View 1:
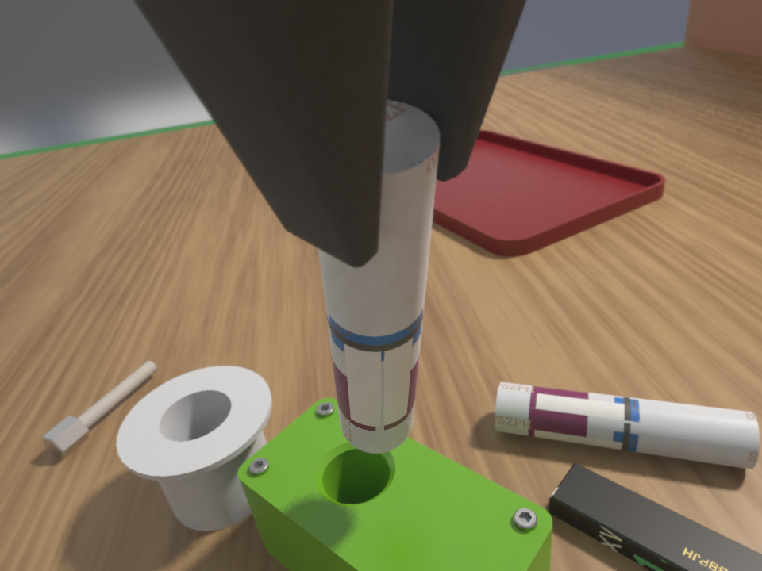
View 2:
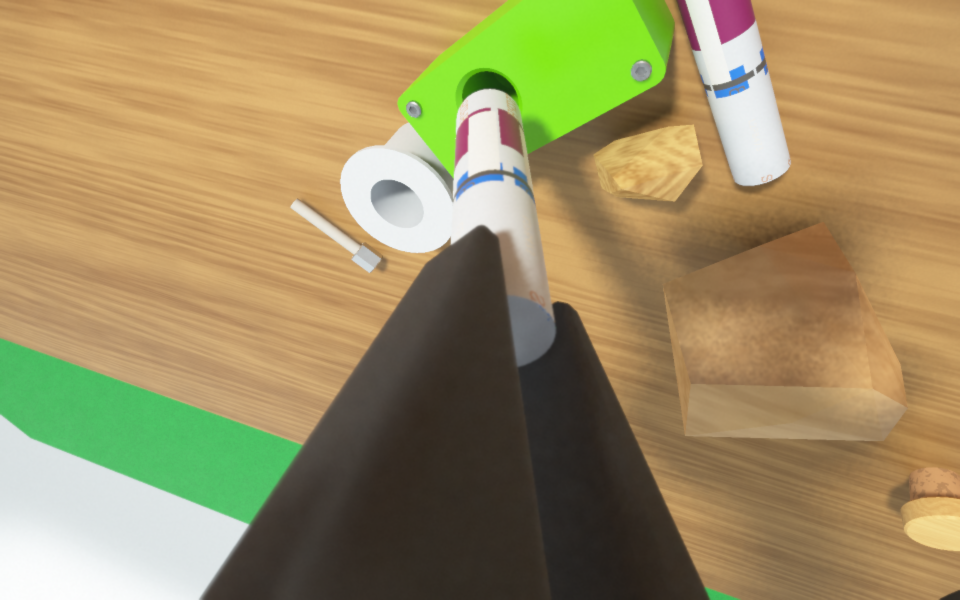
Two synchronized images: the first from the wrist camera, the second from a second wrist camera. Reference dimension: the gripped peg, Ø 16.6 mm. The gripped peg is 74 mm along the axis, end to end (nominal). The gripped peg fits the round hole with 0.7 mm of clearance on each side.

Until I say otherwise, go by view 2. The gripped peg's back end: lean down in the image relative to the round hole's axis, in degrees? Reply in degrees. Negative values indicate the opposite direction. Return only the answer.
-4
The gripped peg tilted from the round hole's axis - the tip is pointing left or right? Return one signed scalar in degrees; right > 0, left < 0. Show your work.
Tip at (488, 121)
30 mm back along its center line: (492, 183)
If it were straight, that would be at (446, 186)
The difference has a component of 43.9 px right
At about 4.43 px/mm, that's 43.9 / 4.43 = 9.9 mm
Its back end leans asin(9.9 / 30) = 19° that way, so its tip points left
Answer: -19
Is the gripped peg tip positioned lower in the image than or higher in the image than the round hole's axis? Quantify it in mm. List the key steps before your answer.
Tip at (488, 121), round hole at (488, 103)
Gap along the axis ≈ 23.8 mm
Pushed straight in, it lands at (514, 82)
Its miss has a component of 25.0 px up in the image
Scale that way ≈ 3.32 px/mm
Offset = 25.0 / 3.32 = 7.5 mm
Answer: Higher, 7.5 mm
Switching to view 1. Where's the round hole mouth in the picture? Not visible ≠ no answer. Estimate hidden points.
(355, 470)
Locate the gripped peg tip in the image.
(376, 418)
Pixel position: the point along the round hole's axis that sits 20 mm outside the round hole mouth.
(342, 414)
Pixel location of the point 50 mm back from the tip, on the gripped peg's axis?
(374, 268)
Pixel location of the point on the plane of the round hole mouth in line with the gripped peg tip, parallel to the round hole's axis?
(389, 487)
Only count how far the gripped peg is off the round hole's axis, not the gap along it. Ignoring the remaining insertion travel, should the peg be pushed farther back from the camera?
Yes.
